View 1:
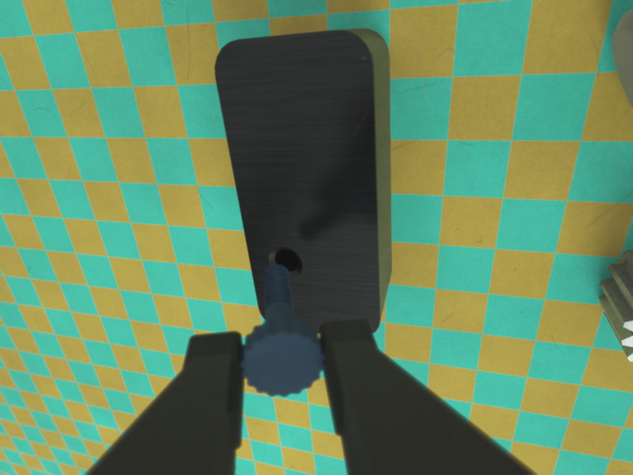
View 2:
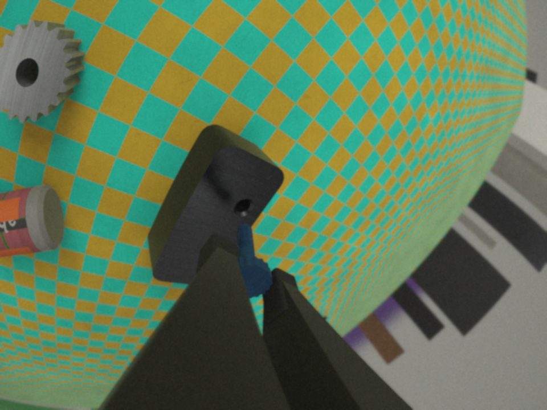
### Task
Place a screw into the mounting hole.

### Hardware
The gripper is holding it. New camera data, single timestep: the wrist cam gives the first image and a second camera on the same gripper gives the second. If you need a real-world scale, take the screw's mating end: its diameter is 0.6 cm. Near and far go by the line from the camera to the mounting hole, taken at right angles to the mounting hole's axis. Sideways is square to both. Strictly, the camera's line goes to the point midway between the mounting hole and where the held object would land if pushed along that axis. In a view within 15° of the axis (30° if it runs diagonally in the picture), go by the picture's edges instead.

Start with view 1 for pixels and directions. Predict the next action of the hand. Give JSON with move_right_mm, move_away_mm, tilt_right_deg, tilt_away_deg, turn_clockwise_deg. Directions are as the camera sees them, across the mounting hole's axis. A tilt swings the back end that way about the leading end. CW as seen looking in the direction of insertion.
{"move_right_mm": 0.1, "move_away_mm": 4.4, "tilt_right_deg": -18, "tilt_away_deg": 14, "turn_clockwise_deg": 0}
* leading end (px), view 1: (276, 274)
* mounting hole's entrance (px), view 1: (285, 262)
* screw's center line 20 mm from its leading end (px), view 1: (280, 326)
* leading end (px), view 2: (244, 229)
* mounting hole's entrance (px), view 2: (243, 207)
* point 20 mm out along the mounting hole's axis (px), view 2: (262, 238)
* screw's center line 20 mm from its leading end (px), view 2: (247, 260)
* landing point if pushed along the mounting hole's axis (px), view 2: (235, 212)
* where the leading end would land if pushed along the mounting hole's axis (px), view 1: (292, 251)
